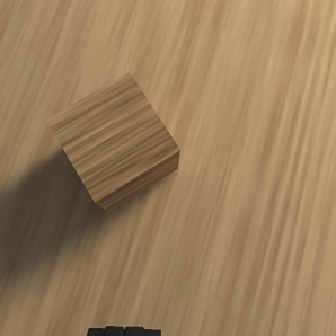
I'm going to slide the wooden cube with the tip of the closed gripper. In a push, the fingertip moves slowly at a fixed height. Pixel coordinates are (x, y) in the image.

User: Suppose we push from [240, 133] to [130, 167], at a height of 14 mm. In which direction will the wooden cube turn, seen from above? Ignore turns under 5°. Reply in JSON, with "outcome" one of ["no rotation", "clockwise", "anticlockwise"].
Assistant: {"outcome": "clockwise"}
